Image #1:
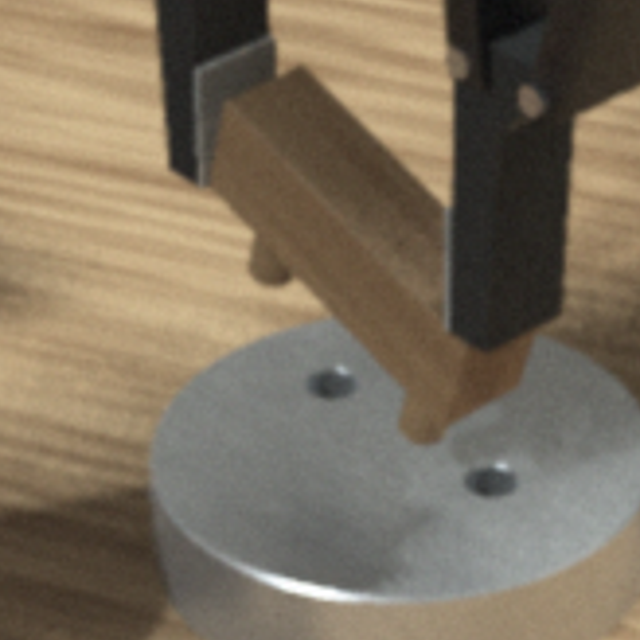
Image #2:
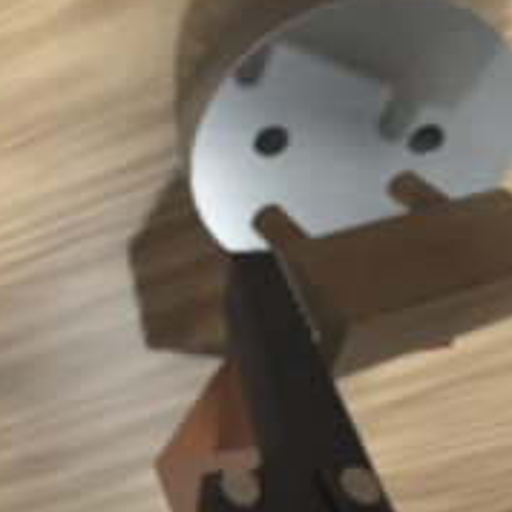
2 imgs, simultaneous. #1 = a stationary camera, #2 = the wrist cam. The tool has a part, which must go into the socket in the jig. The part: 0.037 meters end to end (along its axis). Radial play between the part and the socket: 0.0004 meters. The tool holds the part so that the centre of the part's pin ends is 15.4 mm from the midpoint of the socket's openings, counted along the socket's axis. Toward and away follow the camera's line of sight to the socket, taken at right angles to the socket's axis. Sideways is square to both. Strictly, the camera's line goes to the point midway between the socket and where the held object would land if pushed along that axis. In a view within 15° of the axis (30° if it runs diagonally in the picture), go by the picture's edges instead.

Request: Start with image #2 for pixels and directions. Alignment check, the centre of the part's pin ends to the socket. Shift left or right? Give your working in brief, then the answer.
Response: Leading end at (334, 198), socket at (349, 141)
Gap along the axis ≈ 15.4 mm
Pushed straight in, it lands at (310, 164)
Its miss has a component of 44.9 px left
Scale that way ≈ 4.17 px/mm
Offset = 44.9 / 4.17 = 10.8 mm
So: Right
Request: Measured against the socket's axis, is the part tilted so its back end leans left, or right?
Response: Right
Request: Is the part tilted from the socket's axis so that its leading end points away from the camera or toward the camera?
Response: Toward
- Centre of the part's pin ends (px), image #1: (345, 349)
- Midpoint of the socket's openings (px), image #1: (410, 431)
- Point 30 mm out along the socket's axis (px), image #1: (410, 278)
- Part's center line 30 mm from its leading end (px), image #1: (376, 229)
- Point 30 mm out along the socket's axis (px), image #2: (408, 211)
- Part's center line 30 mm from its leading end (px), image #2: (438, 288)
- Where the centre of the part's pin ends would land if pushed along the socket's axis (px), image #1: (346, 426)
